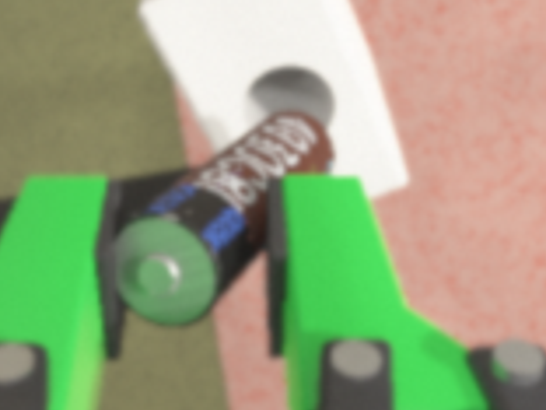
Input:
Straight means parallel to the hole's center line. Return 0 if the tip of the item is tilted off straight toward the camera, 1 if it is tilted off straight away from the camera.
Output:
1
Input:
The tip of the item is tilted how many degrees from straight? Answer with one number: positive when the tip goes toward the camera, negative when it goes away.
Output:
-16°
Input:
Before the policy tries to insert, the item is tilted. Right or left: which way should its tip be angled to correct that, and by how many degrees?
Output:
Left, 19 degrees
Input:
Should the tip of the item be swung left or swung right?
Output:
It should be swung left.
